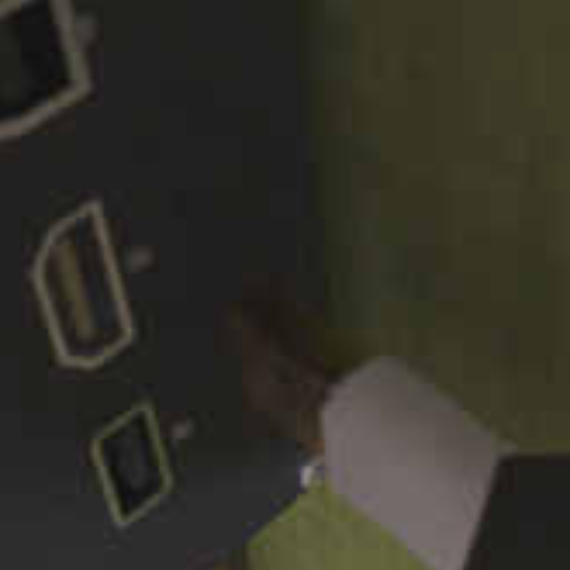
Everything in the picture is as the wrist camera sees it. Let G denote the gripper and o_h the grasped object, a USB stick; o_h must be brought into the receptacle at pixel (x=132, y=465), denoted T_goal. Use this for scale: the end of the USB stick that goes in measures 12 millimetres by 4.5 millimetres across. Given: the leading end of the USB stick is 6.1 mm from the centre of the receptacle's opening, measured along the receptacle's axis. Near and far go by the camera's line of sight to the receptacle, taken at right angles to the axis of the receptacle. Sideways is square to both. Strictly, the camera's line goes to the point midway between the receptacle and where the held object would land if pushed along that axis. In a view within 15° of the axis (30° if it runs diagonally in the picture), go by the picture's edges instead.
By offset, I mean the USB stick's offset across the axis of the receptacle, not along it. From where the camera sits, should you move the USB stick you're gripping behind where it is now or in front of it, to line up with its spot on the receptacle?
Behind
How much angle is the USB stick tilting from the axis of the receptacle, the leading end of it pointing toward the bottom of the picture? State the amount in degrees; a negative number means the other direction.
-1
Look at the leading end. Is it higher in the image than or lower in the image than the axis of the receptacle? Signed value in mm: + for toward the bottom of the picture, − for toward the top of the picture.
-14.6
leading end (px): (256, 340)
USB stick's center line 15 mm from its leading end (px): (385, 441)
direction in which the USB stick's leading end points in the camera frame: [-0.77, -0.54, 0.35]
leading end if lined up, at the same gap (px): (180, 505)
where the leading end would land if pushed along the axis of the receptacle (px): (206, 302)
